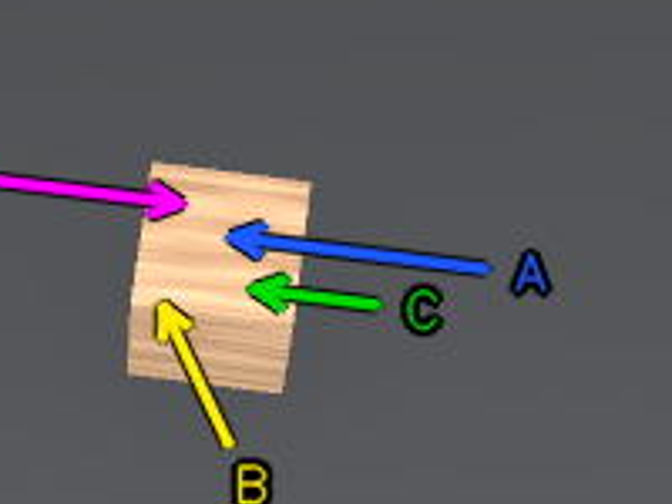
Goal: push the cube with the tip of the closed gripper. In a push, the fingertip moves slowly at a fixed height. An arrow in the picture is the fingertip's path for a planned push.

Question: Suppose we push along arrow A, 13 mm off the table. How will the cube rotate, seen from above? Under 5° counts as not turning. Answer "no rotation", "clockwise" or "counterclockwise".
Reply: counterclockwise
